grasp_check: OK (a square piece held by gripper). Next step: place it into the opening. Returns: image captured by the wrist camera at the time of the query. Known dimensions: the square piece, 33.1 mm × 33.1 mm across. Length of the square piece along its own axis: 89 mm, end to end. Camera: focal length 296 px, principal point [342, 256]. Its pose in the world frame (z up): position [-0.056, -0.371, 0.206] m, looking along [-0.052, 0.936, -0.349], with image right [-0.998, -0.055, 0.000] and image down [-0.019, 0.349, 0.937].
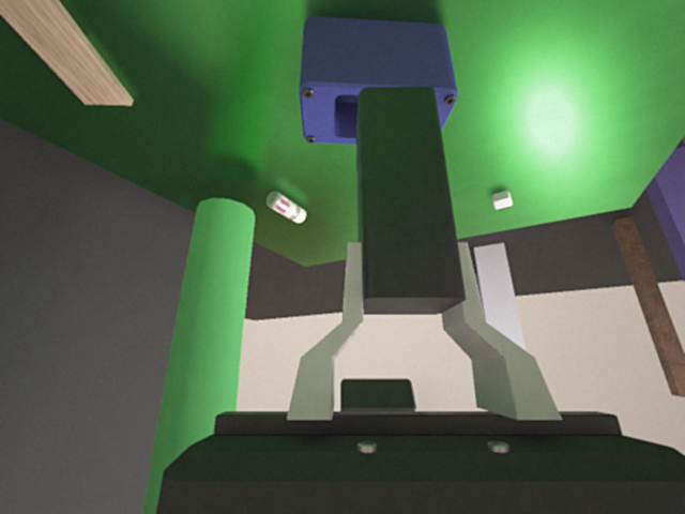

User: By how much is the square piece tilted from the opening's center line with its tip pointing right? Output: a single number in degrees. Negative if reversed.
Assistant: 0

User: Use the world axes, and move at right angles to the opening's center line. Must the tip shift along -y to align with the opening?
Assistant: No

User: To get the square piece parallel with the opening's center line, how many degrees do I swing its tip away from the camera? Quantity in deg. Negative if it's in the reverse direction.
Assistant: 0

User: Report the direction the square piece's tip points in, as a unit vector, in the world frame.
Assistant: [0.00, 0.00, -1.00]

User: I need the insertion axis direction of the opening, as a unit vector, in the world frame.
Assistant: [0.00, 0.00, -1.00]

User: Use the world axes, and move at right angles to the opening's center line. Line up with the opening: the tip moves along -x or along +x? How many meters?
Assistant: +x, 0.0094 m

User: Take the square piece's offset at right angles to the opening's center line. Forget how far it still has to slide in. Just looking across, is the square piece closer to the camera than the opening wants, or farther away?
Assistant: closer

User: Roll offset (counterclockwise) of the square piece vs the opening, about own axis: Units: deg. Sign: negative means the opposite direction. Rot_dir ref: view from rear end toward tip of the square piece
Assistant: 3

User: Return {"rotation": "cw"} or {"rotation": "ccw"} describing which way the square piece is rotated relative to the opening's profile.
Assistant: {"rotation": "ccw"}

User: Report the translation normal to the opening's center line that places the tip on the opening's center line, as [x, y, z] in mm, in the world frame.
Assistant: [9.4, 39.3, 0.0]

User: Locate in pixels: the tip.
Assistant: [392, 118]

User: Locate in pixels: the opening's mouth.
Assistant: [361, 118]

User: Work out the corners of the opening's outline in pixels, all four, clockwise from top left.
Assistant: [334, 94], [393, 96], [383, 139], [333, 137]

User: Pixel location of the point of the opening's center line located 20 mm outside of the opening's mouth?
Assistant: [361, 144]

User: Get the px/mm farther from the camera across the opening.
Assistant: 1.2

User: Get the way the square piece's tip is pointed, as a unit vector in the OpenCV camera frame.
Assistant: [0.00, -0.94, 0.35]

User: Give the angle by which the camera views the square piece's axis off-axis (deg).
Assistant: 45°

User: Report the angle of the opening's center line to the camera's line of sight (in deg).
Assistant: 45°

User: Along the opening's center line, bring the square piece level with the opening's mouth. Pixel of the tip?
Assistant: [387, 59]

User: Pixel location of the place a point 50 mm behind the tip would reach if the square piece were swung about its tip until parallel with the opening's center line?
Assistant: [399, 212]
